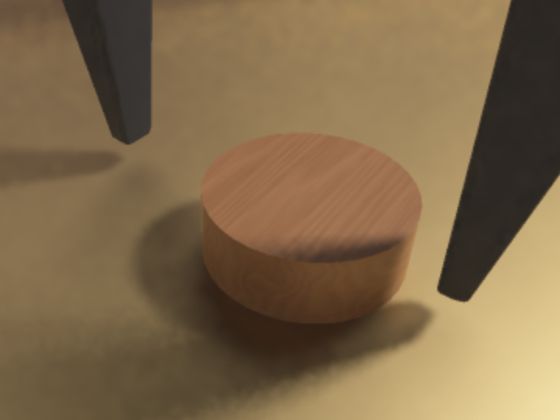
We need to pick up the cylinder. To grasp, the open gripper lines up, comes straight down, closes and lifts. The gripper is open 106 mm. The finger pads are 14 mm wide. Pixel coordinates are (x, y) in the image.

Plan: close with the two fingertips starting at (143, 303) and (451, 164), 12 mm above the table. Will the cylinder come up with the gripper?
Yes
